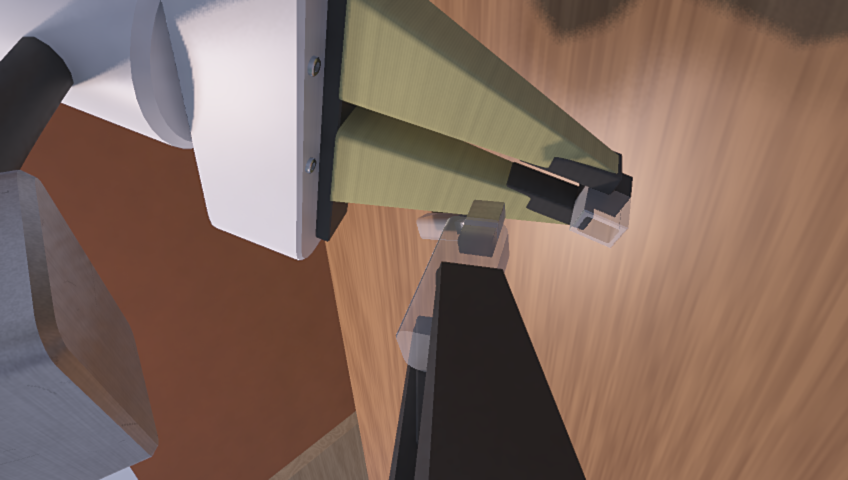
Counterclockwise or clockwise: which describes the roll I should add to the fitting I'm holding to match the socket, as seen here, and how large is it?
Clockwise, 23.2°.
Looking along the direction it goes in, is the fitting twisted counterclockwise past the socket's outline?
Yes.
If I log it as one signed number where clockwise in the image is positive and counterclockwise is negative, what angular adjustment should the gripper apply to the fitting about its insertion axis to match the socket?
23.2°
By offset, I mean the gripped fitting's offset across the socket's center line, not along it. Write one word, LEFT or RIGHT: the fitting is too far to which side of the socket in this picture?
LEFT
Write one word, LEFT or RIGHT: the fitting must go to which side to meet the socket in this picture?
RIGHT
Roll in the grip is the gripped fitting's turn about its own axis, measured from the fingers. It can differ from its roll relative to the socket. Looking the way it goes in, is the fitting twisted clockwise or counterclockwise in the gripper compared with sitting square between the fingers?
It's twisted counterclockwise in the gripper.
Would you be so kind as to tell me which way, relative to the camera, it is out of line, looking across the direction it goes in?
Toward the camera
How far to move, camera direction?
5.3 mm away from the camera.
